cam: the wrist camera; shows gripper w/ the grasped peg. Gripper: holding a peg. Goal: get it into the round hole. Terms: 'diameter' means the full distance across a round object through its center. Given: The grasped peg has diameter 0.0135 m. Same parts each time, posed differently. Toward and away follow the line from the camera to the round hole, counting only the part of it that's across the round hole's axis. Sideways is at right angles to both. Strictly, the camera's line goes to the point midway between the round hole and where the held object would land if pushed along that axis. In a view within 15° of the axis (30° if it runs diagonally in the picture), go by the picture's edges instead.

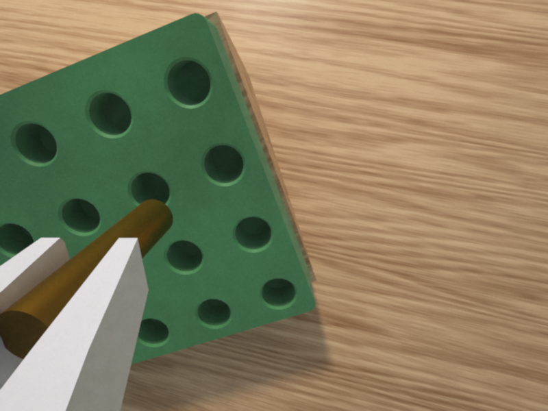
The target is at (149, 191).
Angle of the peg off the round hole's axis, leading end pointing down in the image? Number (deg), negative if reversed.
-1
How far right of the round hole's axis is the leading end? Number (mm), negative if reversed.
6.5
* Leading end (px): (155, 216)
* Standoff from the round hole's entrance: 15.4 mm

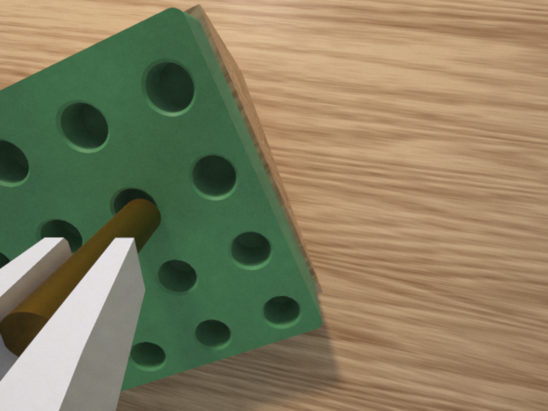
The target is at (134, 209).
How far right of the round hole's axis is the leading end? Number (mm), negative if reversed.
3.8
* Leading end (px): (142, 216)
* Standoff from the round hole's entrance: 0.4 mm

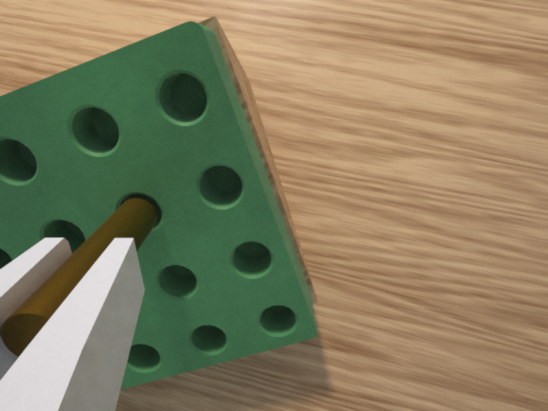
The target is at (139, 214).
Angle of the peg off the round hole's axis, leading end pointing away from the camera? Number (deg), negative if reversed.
0
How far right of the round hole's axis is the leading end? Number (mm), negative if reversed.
0.0
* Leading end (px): (138, 215)
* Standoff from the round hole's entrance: 1.0 mm

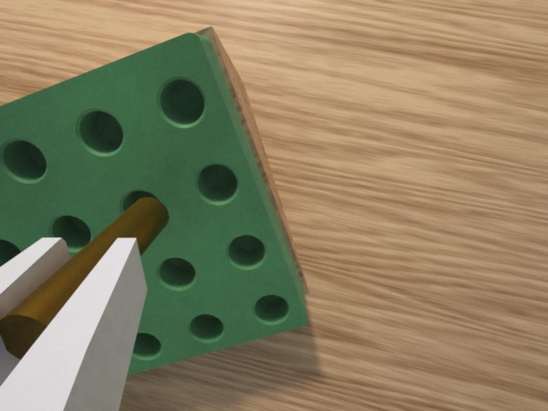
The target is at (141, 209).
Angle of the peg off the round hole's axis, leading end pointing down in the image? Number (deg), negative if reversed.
-1
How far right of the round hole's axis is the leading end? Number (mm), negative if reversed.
7.3
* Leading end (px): (150, 214)
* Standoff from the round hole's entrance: 10.8 mm

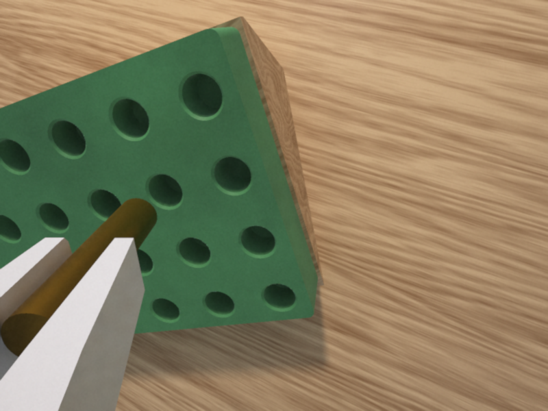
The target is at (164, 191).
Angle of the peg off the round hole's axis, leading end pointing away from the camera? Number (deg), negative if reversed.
12
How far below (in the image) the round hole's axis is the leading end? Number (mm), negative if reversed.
-0.2
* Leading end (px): (138, 215)
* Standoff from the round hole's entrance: 23.7 mm

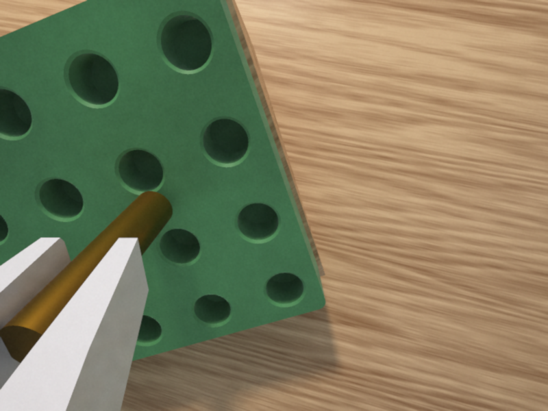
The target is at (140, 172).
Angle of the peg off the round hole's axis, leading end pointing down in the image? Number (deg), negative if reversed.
-6
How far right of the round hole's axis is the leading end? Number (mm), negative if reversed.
3.7
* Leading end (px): (154, 207)
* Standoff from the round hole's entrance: 1.3 mm

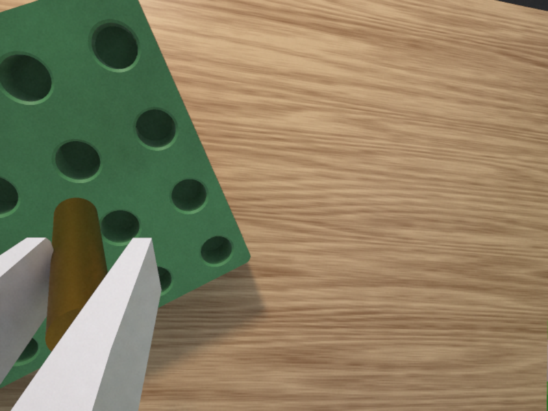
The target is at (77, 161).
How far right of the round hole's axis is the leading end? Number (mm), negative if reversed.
6.6
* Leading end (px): (76, 215)
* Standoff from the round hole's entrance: 19.9 mm

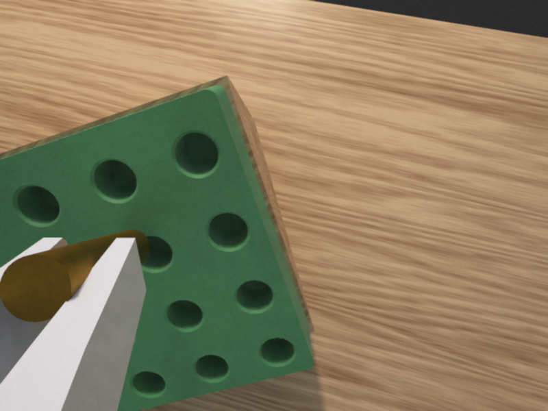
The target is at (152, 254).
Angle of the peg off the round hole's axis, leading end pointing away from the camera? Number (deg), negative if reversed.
20
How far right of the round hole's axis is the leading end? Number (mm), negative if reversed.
-7.8
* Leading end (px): (131, 247)
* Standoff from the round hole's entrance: 7.0 mm
